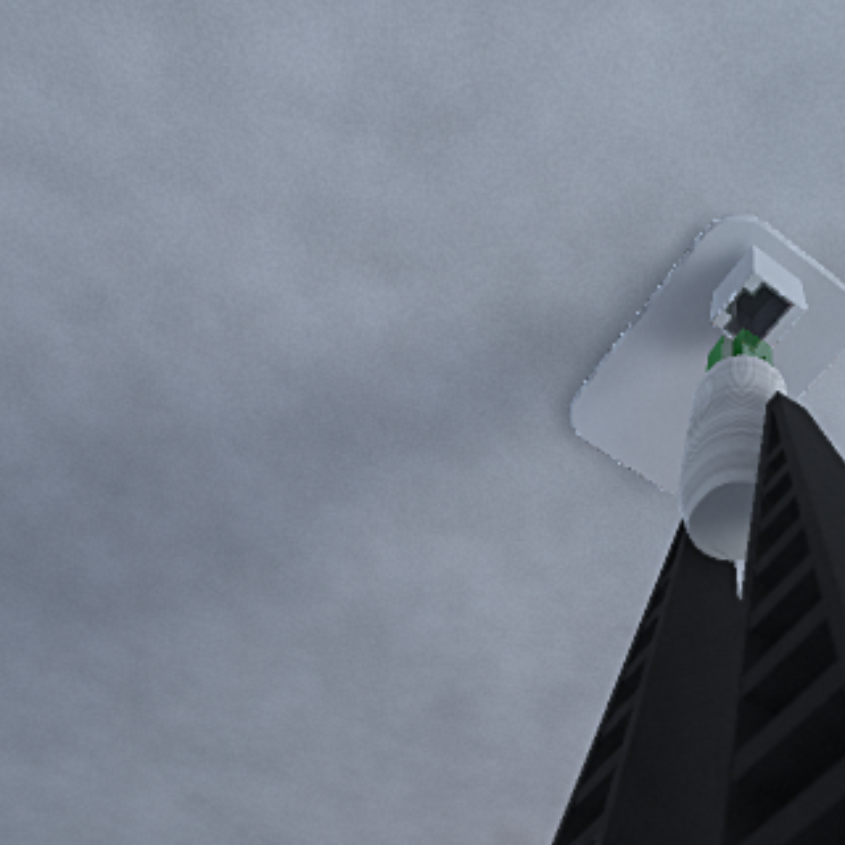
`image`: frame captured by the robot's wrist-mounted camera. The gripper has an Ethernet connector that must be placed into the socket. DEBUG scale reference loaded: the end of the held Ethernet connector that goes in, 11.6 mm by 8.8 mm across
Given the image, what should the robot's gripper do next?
Roll the Ethernet connector 3 deg clockwise, as seen from its rear end. Move the Ethernet connector 3.7 mm to the right and 4.3 mm nearer to the camera. Then guide it straight in.
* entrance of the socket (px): (758, 316)
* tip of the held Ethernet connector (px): (739, 358)
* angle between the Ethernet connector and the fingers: 0 deg
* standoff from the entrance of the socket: 10.6 mm
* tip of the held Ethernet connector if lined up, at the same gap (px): (759, 338)
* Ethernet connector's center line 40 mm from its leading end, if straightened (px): (736, 488)
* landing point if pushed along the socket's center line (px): (740, 336)
